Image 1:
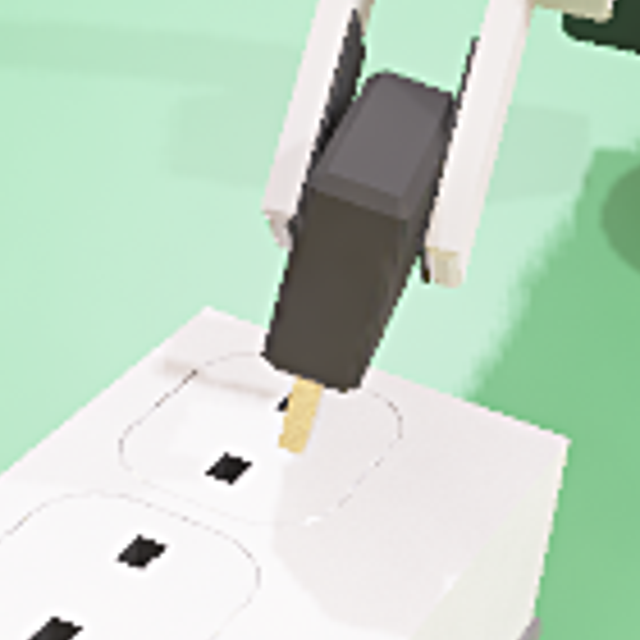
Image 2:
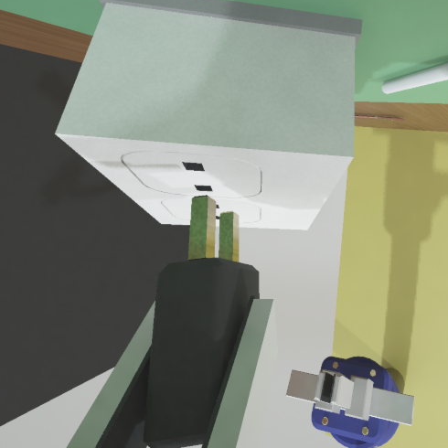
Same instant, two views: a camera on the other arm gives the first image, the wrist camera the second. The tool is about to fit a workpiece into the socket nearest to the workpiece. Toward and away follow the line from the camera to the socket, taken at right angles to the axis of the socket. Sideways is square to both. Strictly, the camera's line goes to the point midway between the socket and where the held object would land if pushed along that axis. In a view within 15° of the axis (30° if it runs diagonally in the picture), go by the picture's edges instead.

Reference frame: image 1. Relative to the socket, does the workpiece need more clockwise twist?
Yes.
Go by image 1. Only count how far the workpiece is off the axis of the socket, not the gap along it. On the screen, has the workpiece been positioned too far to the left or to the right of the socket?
It has been positioned too far to the right.
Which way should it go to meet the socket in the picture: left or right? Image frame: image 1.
Left
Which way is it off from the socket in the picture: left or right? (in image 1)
Right
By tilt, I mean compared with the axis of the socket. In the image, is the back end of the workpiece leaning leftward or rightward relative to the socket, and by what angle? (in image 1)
Rightward, 7°
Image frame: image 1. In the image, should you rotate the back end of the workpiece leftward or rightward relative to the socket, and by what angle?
Leftward, 7°
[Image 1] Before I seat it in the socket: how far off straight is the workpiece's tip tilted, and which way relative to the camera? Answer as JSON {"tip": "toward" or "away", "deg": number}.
{"tip": "away", "deg": 3}
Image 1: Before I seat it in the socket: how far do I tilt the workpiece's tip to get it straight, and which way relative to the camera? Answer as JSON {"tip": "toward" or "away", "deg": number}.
{"tip": "toward", "deg": 3}
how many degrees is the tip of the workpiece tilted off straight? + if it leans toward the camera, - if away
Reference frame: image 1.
-3°
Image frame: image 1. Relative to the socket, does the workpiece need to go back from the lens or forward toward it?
Back from the lens, 1 mm.
